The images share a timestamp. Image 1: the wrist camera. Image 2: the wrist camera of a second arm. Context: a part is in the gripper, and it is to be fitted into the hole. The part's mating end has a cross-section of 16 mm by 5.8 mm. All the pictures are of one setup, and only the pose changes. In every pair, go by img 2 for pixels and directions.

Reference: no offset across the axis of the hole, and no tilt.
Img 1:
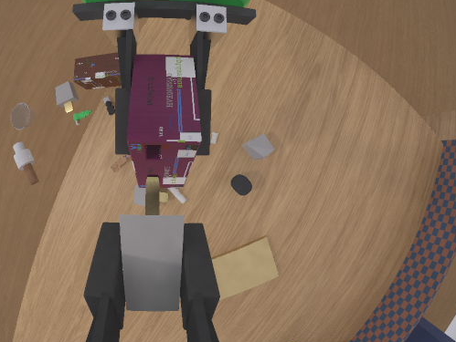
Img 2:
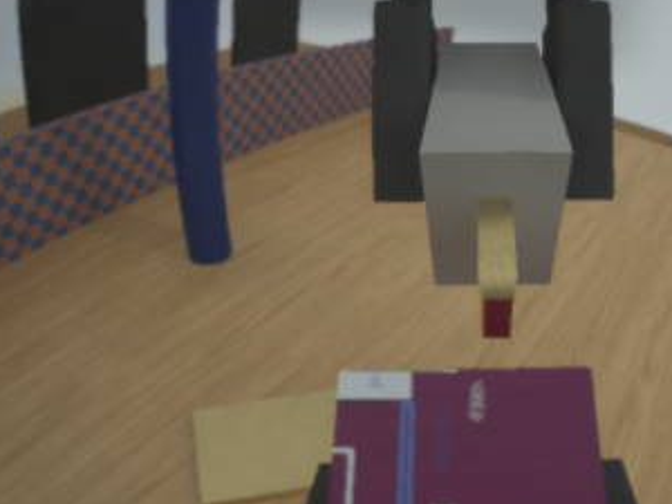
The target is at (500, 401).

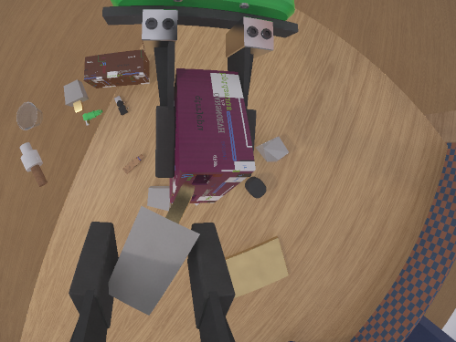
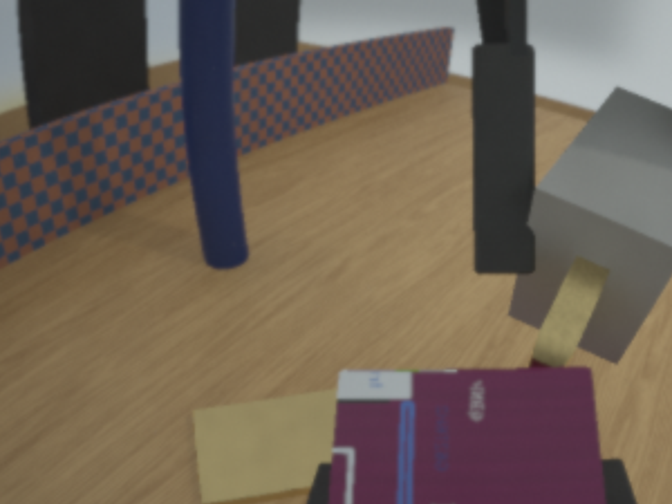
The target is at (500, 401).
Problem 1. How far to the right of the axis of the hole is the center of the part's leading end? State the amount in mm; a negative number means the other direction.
6.0
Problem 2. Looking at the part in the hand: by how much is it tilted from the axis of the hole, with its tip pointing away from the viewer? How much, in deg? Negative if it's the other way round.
-4
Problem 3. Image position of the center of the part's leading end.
(539, 381)

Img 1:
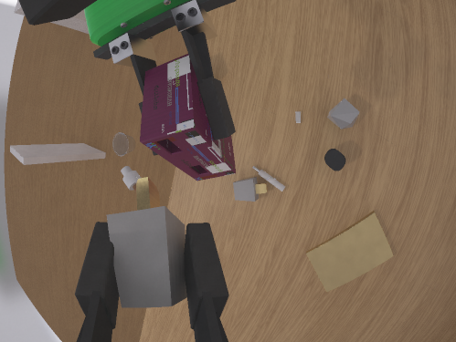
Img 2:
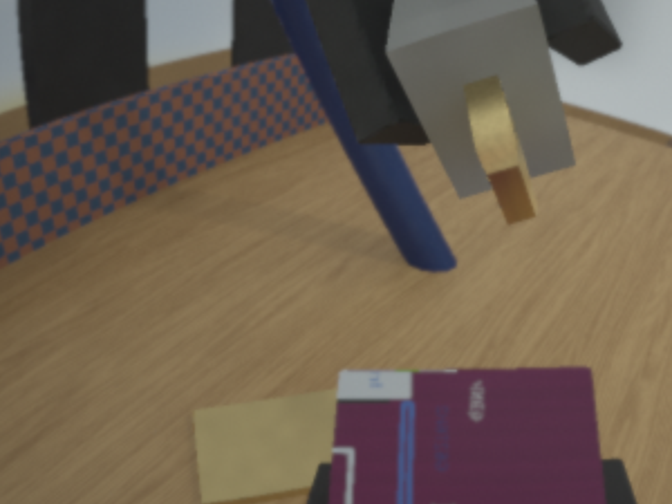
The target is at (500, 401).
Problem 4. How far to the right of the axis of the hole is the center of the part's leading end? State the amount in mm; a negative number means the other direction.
3.3
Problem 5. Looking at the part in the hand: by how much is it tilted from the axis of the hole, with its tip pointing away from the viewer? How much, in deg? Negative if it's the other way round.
1
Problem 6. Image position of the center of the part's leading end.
(512, 196)

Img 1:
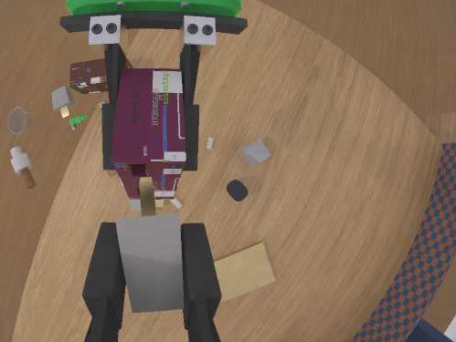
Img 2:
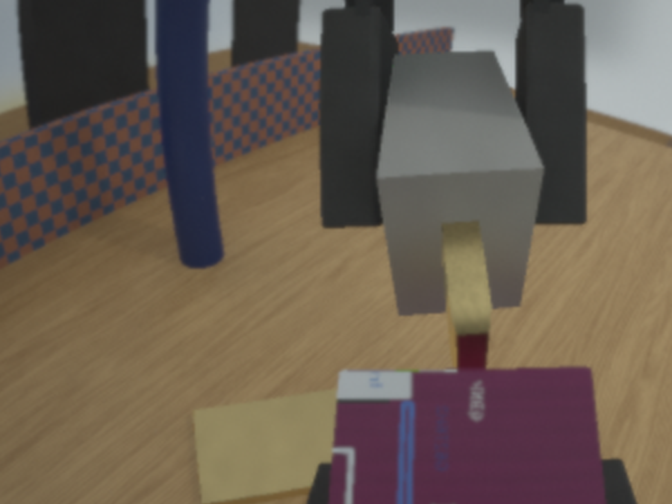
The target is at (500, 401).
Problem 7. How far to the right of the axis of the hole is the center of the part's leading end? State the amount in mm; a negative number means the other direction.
-4.0
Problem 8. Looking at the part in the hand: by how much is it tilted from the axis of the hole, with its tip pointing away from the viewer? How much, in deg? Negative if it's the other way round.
-1
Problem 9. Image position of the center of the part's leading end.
(472, 354)

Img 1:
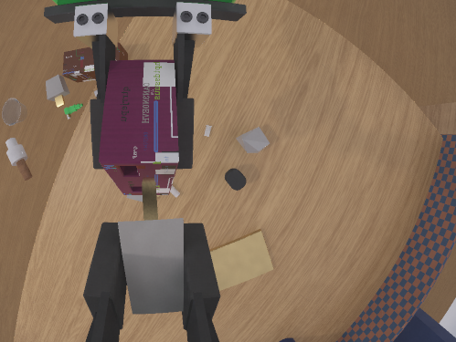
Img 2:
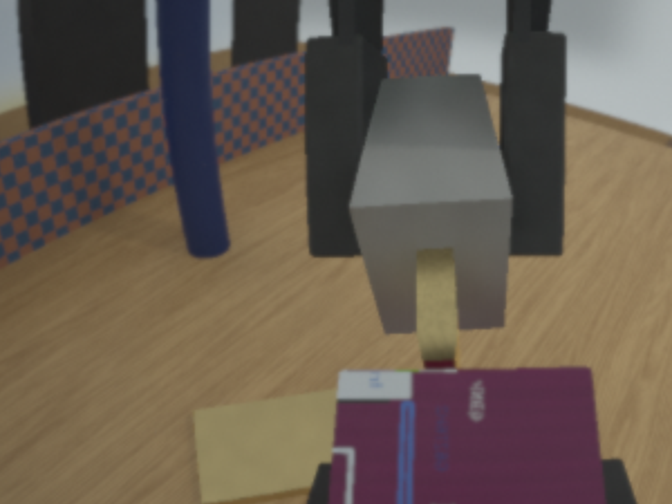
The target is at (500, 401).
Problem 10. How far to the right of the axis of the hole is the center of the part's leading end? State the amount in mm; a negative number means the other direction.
-8.8
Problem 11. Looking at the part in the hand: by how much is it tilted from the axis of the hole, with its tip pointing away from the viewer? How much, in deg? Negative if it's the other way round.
-1
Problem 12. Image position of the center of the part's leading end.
(441, 378)
